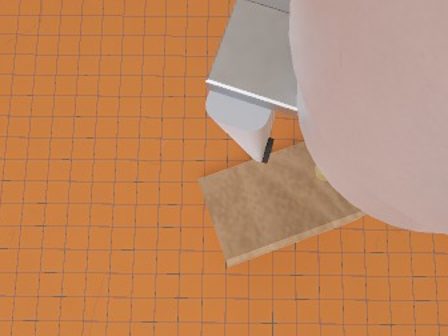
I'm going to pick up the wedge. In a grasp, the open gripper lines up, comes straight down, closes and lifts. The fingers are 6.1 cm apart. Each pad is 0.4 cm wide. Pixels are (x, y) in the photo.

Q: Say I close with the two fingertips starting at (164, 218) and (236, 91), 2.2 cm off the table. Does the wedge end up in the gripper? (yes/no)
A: no
